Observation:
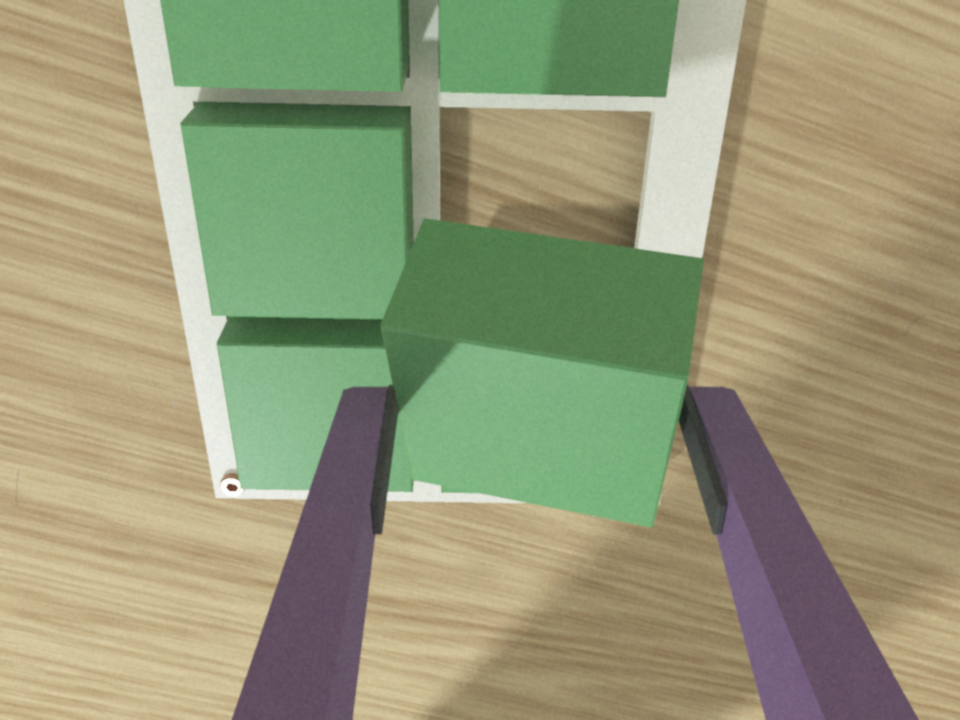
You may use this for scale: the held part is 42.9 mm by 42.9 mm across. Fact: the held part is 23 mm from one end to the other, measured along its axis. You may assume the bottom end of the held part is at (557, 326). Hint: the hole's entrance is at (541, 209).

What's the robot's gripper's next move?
Swing the held part's rear end 17 degrees right and 17 degrees to the near side, pivoting on its leading end. Then push it straight in.
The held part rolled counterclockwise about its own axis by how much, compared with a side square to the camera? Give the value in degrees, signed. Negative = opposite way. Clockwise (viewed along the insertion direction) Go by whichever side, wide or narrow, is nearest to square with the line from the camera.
8
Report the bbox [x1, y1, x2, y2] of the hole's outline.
[438, 106, 655, 300]
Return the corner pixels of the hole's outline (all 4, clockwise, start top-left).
(438, 106), (655, 111), (631, 300), (439, 297)
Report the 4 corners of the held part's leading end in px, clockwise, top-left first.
(427, 218), (701, 257), (666, 417), (447, 378)
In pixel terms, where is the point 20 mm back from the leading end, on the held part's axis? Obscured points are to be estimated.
(532, 422)
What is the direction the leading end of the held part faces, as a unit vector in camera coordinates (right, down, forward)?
[0.24, -0.77, 0.59]
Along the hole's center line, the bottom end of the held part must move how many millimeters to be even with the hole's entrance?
49.9 mm
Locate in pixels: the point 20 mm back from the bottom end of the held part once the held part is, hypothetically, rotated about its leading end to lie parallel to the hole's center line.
(566, 394)
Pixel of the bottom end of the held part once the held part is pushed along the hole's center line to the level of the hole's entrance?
(541, 207)
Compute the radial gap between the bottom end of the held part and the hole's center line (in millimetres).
0.5 mm
